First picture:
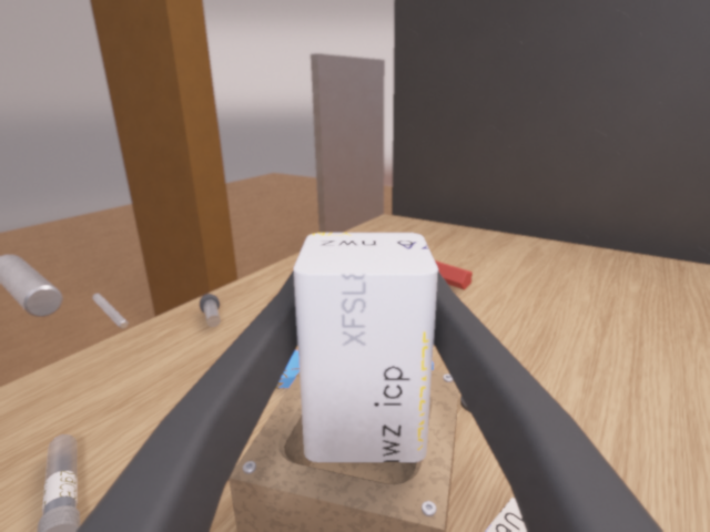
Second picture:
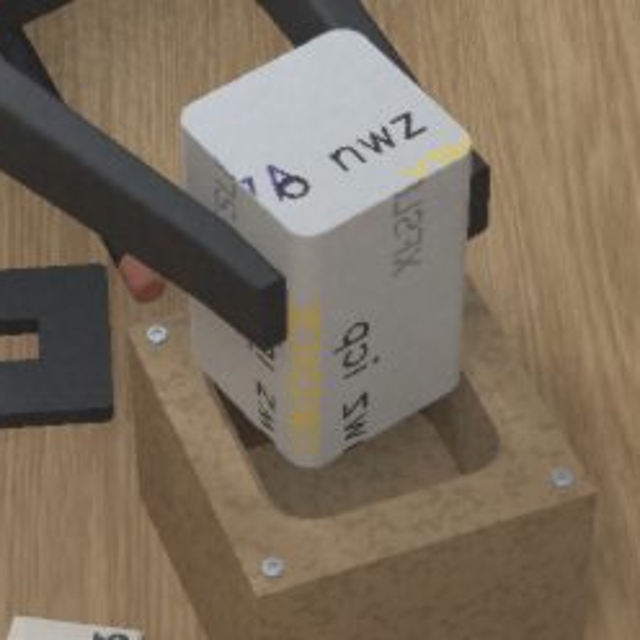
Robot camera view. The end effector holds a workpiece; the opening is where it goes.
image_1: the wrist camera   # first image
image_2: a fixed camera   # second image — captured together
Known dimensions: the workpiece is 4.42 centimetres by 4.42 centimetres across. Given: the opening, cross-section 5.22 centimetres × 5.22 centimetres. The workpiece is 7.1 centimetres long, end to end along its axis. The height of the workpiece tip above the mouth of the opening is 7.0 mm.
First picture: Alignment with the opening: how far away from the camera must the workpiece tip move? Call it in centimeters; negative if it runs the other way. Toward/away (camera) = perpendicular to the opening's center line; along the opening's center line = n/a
0.76

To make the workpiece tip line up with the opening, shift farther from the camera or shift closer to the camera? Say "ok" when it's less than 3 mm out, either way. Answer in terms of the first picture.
Farther

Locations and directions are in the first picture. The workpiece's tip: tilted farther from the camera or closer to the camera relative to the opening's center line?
Closer

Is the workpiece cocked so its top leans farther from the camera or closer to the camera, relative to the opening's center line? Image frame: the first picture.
Farther

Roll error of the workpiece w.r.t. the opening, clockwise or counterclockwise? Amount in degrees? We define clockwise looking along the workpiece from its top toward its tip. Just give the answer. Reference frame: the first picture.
15° counterclockwise

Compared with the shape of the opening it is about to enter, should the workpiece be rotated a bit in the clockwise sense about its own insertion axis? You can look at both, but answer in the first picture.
Yes

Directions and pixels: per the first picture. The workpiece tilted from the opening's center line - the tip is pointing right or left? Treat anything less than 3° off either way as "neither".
neither

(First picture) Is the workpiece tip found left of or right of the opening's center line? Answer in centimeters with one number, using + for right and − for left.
0.21

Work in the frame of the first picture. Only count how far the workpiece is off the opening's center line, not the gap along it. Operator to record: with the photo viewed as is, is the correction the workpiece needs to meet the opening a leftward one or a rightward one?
Leftward
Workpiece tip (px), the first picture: [365, 419]
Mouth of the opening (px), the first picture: [360, 420]
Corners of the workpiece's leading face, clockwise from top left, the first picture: [315, 385], [414, 385], [428, 462], [302, 462]
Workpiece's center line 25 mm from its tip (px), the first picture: [365, 365]
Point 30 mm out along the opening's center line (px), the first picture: [358, 359]
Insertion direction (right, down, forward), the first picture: [0.01, 0.93, 0.36]
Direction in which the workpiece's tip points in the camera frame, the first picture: [0.00, 0.95, 0.32]
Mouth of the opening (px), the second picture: [355, 403]
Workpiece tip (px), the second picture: [325, 364]
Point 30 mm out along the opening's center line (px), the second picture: [354, 306]
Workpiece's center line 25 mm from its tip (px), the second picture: [325, 286]
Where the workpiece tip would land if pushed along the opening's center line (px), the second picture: [325, 387]
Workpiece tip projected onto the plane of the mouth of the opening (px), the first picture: [365, 433]
